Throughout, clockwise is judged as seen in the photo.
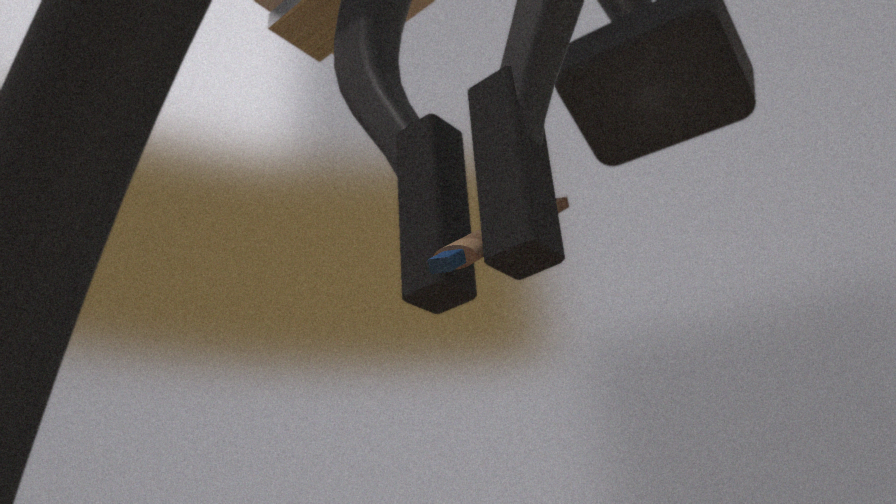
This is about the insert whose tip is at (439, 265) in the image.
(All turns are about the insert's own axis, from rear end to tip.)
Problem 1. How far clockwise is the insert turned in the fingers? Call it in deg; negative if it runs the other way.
15
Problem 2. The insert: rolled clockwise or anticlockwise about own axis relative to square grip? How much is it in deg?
clockwise, 15°
